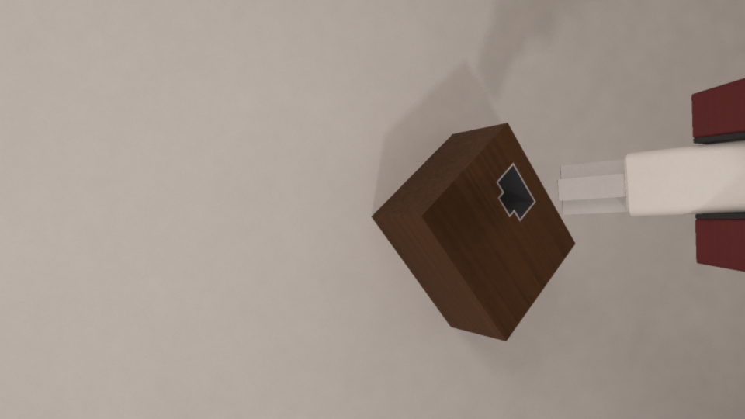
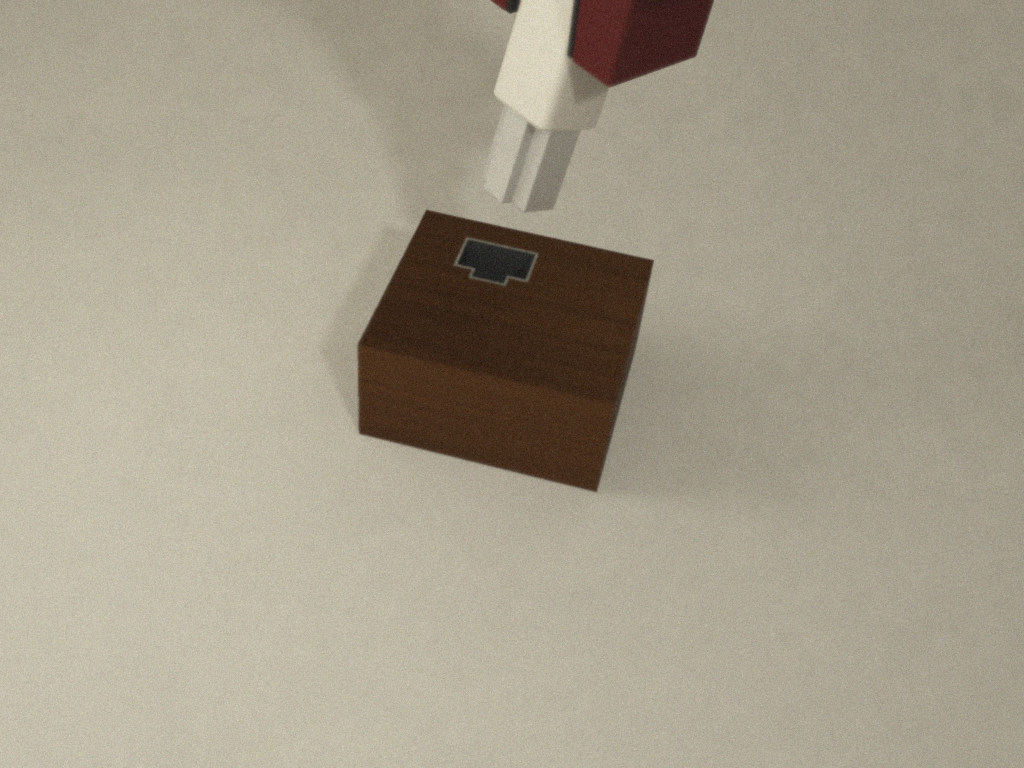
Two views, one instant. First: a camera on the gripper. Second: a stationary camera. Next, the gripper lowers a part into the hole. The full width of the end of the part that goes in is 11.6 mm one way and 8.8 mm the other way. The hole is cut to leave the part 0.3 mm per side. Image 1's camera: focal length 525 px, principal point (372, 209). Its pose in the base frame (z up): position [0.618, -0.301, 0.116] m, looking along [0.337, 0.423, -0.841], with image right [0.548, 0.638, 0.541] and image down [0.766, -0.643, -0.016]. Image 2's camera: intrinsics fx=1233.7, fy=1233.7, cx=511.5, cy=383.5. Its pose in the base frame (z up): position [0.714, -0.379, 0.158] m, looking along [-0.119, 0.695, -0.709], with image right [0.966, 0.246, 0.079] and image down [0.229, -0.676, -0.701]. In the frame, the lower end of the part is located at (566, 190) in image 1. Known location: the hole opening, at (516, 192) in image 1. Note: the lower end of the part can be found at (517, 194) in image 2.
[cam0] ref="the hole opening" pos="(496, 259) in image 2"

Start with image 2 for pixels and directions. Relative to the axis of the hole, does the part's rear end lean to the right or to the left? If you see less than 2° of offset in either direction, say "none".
Right
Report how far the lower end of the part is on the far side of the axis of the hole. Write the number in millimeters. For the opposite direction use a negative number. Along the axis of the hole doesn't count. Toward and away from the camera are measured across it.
+1.8
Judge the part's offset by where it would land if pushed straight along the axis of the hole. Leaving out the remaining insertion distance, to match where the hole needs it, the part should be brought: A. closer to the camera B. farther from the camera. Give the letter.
A
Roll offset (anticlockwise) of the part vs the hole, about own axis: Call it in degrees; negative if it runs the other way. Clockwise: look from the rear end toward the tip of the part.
-39
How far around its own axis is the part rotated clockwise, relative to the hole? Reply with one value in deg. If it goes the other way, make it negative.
+39
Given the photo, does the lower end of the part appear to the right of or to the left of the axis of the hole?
Right
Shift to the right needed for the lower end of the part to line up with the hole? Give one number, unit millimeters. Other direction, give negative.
-2.4
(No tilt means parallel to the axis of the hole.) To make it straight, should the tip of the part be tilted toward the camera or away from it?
The tip should be tilted 12° away from the camera.
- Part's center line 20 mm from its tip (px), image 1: (657, 183)
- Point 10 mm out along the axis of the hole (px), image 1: (548, 190)
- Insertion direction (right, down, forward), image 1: [-0.54, 0.02, 0.84]
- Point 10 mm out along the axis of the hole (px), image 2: (500, 213)
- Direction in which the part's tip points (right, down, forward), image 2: [-0.28, 0.80, 0.53]
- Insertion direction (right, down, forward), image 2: [-0.08, 0.70, 0.71]
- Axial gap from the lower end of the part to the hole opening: 12.9 mm
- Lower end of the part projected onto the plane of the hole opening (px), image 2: (511, 254)
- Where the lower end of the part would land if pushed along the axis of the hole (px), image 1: (524, 192)
